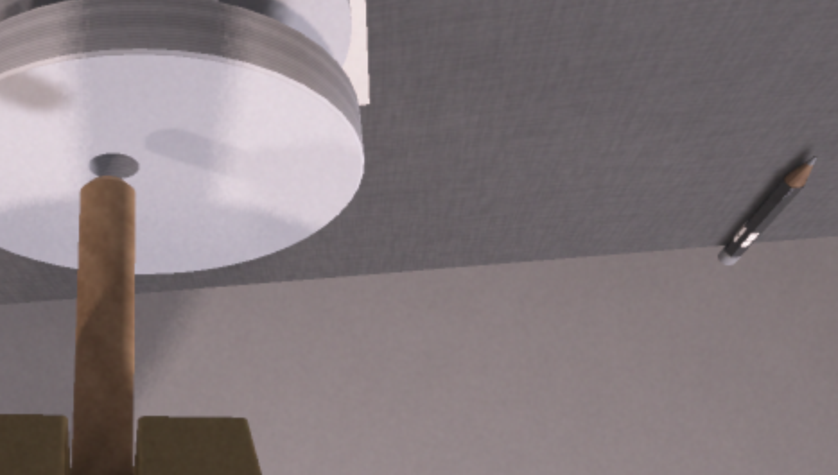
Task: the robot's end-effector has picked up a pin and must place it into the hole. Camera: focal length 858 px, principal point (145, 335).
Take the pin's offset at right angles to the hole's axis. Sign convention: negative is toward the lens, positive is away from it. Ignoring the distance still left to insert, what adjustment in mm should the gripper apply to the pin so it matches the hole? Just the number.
9.6
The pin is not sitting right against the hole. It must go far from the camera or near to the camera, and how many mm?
Far from the camera, by 9.6 mm.
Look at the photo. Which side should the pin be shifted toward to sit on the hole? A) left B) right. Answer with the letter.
B
